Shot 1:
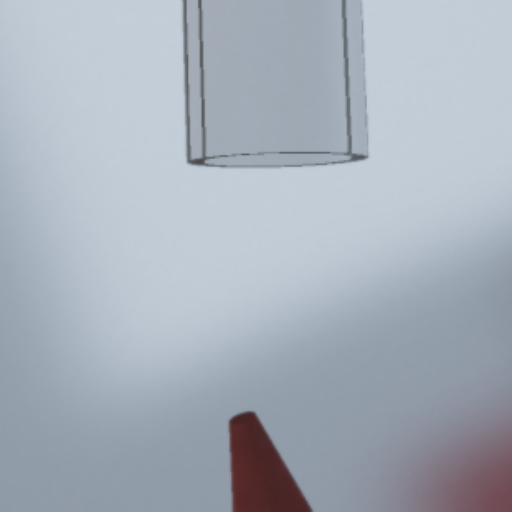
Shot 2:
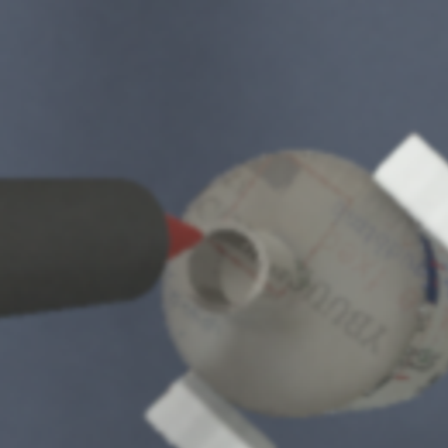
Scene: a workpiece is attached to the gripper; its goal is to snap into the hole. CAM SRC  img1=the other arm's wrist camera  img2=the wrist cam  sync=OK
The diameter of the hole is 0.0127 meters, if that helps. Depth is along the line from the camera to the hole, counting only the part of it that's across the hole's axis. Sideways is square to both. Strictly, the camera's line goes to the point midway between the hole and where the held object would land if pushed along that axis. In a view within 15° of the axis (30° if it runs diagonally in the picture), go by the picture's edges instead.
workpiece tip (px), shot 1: (242, 417)
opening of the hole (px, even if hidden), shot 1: (277, 159)
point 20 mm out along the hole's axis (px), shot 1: (286, 404)
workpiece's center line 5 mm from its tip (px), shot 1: (259, 476)
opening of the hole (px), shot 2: (223, 267)
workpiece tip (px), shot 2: (196, 236)
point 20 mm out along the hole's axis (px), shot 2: (183, 255)
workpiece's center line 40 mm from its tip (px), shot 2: (21, 246)
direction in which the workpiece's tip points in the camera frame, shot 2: [0.60, -0.20, 0.78]
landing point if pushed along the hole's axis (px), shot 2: (237, 250)
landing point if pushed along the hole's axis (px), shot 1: (234, 160)
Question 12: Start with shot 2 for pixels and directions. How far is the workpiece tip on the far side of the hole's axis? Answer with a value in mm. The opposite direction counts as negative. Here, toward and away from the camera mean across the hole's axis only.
-1.4
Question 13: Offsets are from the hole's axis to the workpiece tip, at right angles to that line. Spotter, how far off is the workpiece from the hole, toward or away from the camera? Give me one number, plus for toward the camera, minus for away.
+1.4 mm
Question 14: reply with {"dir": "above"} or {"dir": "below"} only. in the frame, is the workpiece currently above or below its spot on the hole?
{"dir": "above"}
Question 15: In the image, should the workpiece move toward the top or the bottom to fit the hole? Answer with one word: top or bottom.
bottom
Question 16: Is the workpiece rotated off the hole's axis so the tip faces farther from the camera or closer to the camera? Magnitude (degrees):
closer, 11 degrees
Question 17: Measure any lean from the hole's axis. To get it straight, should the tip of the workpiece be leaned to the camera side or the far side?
Lean it 11° to the far side.
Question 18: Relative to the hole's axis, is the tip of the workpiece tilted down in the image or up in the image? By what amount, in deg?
up, 11 degrees
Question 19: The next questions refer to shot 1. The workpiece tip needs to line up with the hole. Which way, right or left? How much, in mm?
right, 3.7 mm
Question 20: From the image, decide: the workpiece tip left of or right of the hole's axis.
left
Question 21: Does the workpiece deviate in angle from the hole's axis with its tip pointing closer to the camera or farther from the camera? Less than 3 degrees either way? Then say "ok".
closer
